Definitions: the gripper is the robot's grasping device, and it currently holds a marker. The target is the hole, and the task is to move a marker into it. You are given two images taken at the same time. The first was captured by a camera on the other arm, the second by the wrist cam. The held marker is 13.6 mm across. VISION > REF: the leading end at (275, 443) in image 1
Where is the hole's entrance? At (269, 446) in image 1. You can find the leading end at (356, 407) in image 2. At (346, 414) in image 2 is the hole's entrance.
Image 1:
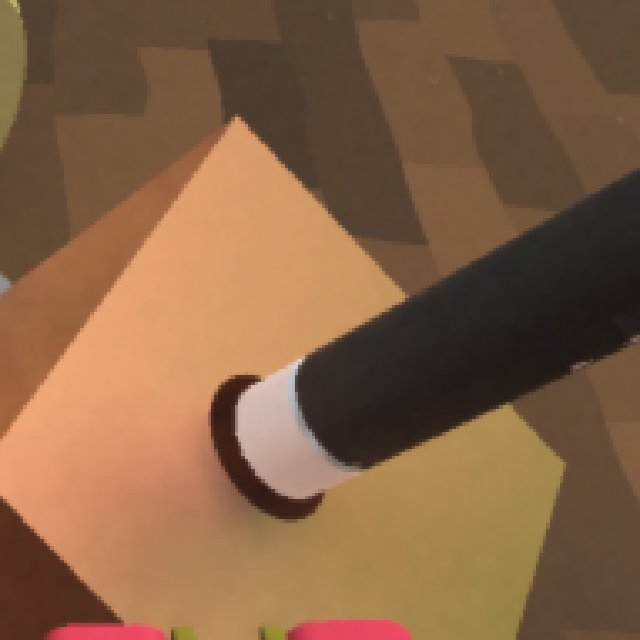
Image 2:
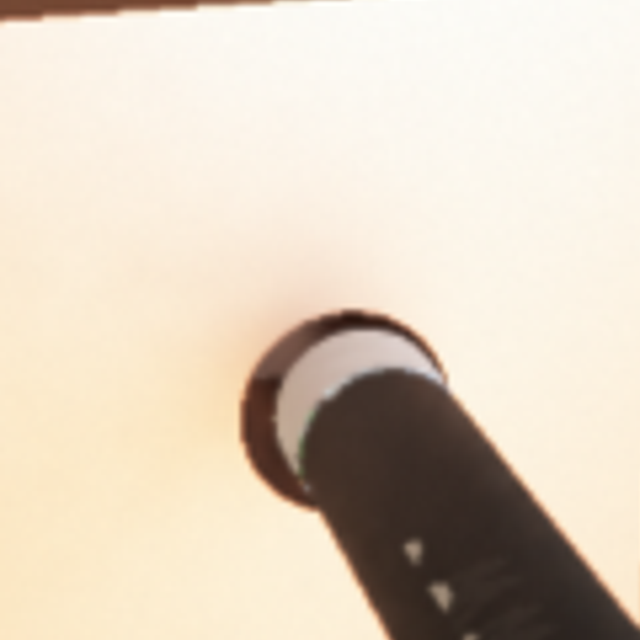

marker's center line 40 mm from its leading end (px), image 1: (573, 289)
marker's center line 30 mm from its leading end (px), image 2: (457, 558)
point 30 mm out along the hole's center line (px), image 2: (442, 564)
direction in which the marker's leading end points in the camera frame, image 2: [-0.23, -0.33, 0.92]
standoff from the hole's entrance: 2 mm
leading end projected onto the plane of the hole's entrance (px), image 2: (351, 398)
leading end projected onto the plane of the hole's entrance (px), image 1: (262, 450)

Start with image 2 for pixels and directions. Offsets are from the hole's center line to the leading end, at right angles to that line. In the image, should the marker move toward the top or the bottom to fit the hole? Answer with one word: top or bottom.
bottom

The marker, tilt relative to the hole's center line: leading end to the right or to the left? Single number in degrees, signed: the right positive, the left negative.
-0.2
